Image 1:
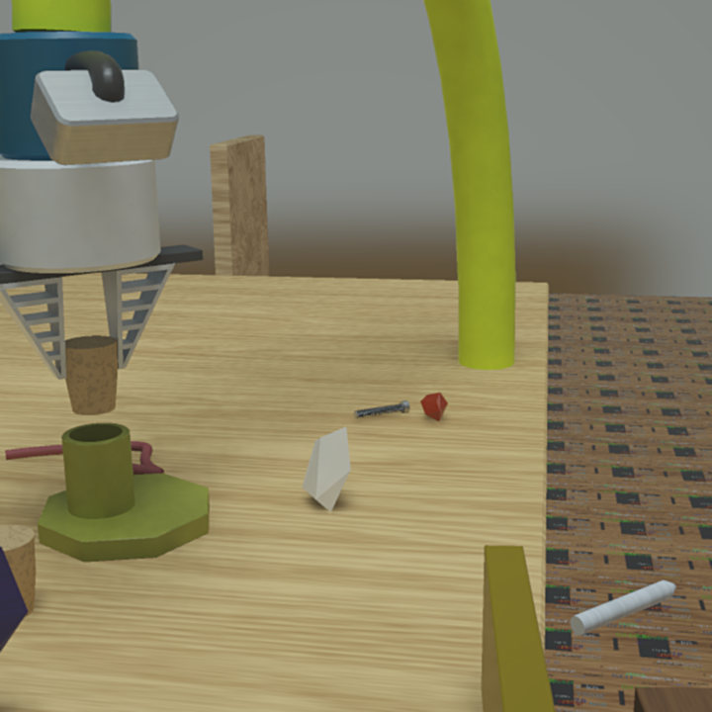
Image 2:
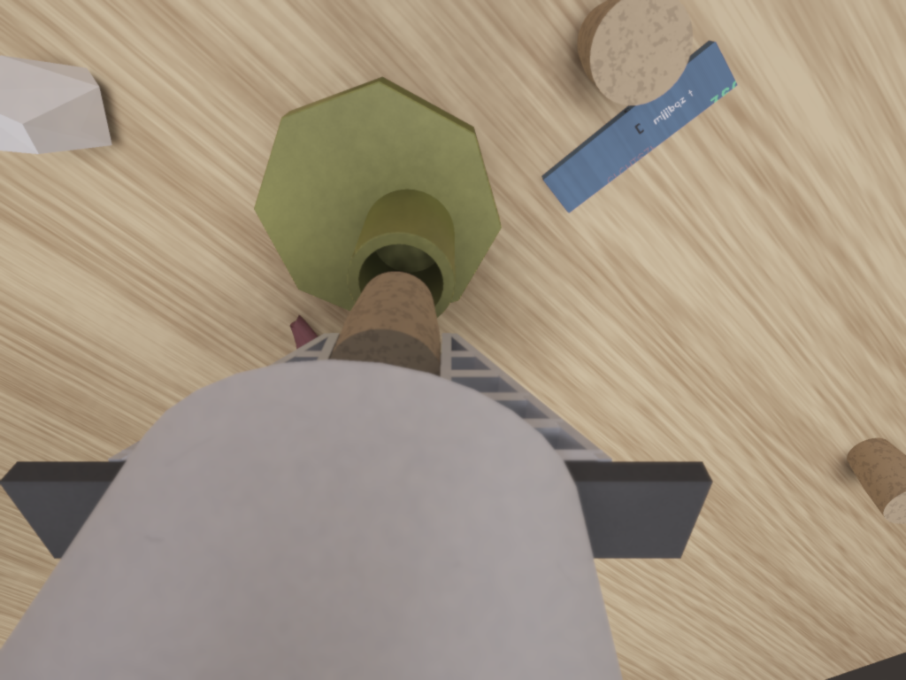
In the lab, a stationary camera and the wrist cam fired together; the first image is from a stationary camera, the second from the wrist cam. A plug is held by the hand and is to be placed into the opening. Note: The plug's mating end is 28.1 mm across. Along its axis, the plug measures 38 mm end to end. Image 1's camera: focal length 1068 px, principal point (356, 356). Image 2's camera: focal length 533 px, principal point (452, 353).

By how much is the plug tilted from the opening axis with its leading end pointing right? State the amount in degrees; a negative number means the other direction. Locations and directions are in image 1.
0.0
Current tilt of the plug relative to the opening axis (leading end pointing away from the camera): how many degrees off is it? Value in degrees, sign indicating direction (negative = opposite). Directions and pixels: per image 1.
0.0
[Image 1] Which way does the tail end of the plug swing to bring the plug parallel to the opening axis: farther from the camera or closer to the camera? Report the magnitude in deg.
0.0 degrees
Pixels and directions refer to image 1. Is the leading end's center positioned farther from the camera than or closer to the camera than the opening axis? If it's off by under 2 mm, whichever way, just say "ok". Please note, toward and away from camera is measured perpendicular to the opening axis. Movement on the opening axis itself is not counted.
ok
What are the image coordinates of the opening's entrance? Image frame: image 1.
(95, 433)
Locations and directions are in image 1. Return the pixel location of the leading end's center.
(94, 408)
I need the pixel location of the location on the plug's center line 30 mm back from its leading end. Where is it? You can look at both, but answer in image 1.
(89, 356)
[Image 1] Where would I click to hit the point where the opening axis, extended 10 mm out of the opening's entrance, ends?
(94, 415)
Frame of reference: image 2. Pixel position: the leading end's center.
(397, 304)
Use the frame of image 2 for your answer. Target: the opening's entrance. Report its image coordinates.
(401, 283)
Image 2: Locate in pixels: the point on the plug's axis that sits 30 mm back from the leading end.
(388, 359)
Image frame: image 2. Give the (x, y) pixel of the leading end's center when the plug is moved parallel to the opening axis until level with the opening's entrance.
(400, 283)
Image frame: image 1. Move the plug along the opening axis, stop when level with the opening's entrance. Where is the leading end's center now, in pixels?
(96, 433)
